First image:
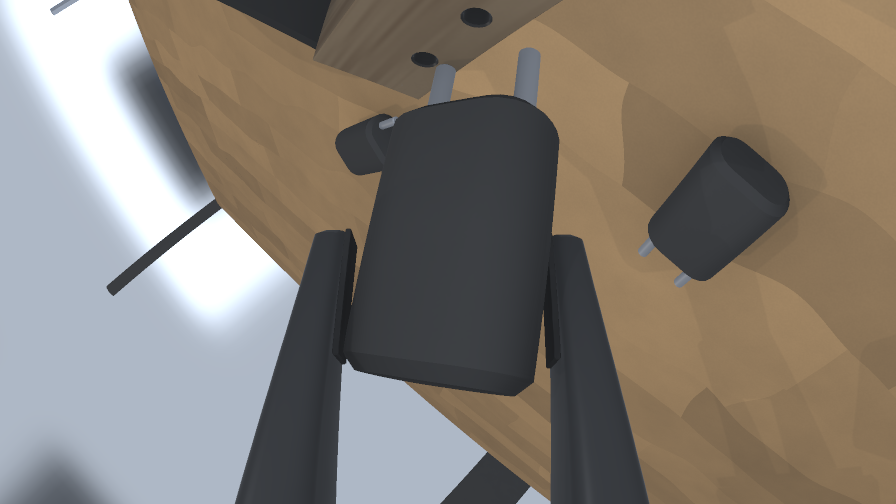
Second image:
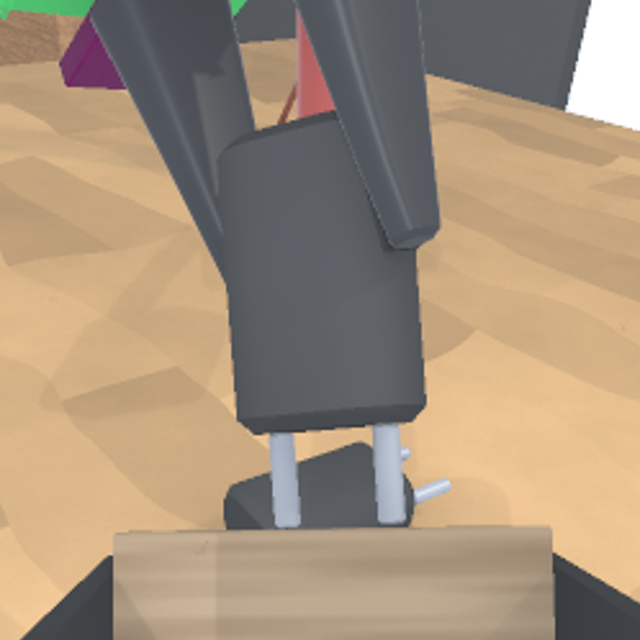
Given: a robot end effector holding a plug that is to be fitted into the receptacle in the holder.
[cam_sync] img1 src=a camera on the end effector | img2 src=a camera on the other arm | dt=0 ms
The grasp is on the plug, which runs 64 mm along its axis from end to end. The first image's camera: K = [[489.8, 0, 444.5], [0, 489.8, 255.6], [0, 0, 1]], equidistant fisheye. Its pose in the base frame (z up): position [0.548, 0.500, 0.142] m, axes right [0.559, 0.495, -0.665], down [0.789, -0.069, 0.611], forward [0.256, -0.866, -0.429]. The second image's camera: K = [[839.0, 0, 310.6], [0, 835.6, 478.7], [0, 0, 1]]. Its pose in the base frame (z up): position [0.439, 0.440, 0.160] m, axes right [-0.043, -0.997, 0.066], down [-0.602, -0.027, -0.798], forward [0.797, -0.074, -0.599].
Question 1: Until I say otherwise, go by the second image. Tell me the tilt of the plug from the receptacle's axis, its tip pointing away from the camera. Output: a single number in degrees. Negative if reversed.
5
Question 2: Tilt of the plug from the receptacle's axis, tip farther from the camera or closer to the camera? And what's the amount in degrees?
farther, 5°
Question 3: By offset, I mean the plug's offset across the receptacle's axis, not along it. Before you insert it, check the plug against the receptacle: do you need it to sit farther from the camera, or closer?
Closer
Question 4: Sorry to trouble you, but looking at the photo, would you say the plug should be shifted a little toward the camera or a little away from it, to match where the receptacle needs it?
toward
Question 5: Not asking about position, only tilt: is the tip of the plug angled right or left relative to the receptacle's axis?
right
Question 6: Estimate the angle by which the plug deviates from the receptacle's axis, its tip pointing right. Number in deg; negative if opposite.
3
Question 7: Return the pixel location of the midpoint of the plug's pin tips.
x=338, y=525
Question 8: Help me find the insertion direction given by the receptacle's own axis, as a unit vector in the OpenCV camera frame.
[0.01, 1.00, -0.05]
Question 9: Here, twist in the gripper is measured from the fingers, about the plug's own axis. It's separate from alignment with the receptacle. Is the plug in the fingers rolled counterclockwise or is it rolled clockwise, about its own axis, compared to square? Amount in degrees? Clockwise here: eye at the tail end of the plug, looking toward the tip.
counterclockwise, 29°
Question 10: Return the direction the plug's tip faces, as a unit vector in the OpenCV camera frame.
[0.08, 1.00, 0.03]
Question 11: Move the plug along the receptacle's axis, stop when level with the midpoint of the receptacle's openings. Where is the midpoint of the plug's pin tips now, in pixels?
x=338, y=528
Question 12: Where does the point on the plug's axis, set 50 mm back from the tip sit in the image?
x=316, y=224
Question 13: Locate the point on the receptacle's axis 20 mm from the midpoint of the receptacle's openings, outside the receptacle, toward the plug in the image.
x=340, y=400
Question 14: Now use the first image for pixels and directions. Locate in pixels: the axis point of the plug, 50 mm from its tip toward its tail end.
x=446, y=299
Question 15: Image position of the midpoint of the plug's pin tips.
x=486, y=60
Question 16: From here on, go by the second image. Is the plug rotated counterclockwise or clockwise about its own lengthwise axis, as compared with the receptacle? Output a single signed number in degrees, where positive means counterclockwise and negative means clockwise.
-28
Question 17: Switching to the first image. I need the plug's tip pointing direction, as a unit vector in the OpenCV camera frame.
[0.16, -0.94, 0.29]
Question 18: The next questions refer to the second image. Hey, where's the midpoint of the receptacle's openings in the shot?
x=342, y=528
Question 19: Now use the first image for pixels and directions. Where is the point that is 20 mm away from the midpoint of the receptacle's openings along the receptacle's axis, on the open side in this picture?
x=434, y=128
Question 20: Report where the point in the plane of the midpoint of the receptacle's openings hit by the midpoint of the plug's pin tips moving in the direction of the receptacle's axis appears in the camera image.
x=486, y=59
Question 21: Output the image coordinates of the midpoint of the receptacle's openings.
x=448, y=40
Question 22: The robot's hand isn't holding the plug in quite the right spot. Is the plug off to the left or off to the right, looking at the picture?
It's off to the right.
